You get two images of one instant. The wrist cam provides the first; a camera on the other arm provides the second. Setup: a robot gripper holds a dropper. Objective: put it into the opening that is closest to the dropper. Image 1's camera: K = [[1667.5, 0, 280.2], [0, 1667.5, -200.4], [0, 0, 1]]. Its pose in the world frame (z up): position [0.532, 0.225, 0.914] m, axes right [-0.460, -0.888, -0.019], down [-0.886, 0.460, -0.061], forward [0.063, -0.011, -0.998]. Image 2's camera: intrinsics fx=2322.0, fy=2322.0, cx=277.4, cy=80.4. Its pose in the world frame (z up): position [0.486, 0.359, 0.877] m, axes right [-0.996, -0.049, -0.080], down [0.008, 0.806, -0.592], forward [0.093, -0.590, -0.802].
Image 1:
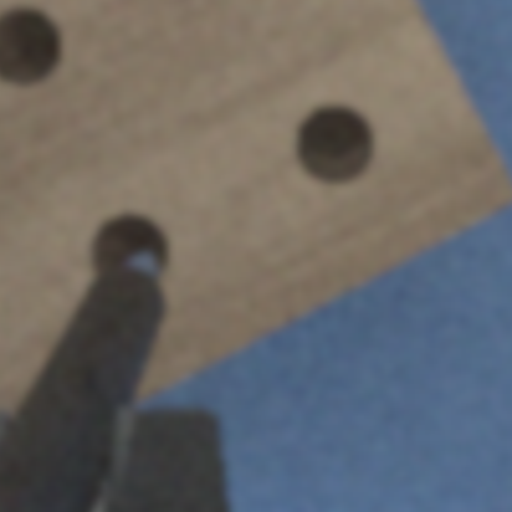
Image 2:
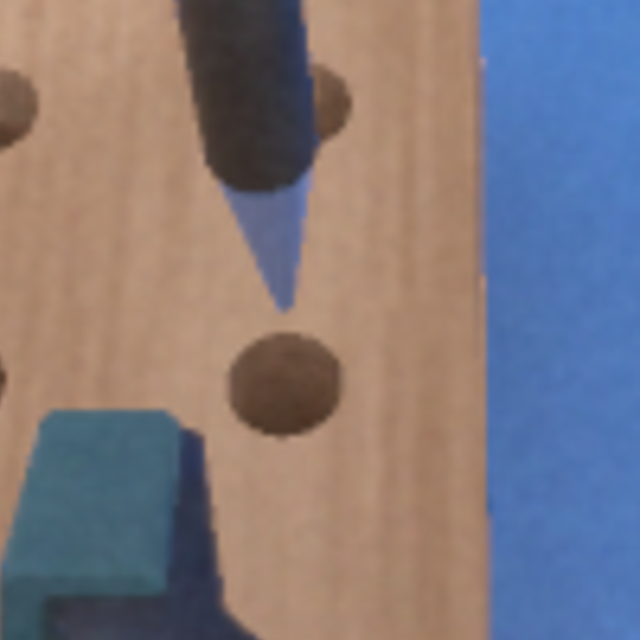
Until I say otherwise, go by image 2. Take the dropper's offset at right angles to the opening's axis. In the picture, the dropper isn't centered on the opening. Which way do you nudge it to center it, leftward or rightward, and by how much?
Leftward, 1 mm
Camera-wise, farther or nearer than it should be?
Farther
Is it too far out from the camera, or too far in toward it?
Too far out from the camera, 3 mm.
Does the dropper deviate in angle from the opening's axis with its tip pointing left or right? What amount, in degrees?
0 degrees
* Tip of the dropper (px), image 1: (146, 259)
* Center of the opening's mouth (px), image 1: (129, 253)
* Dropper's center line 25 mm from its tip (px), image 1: (122, 310)
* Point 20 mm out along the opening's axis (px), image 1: (109, 291)
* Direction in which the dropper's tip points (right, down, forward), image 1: [0.02, 0.06, 1.00]
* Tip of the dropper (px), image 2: (284, 303)
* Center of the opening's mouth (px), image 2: (285, 384)
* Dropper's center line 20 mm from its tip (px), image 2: (264, 166)
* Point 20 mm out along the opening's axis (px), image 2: (264, 257)
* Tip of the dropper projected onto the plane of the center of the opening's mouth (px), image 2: (292, 352)
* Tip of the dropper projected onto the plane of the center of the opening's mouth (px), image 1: (153, 245)
